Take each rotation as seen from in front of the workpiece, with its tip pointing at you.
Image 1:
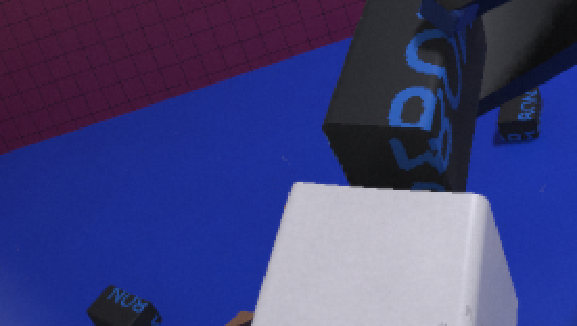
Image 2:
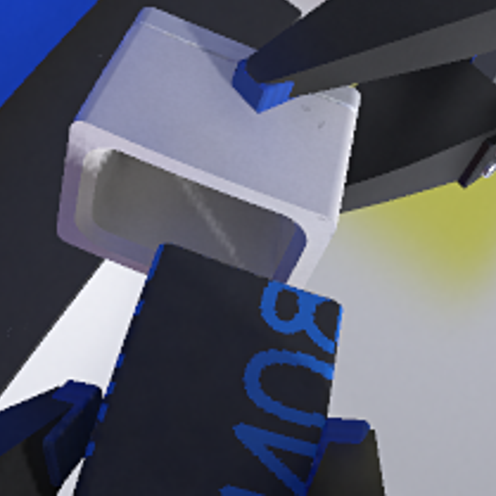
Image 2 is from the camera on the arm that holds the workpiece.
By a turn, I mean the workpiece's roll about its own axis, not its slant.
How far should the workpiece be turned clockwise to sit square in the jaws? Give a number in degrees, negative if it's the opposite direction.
24
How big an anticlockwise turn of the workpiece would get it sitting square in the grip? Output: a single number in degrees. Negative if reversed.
-24
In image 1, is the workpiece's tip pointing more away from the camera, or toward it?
toward
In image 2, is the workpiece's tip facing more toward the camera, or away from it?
away
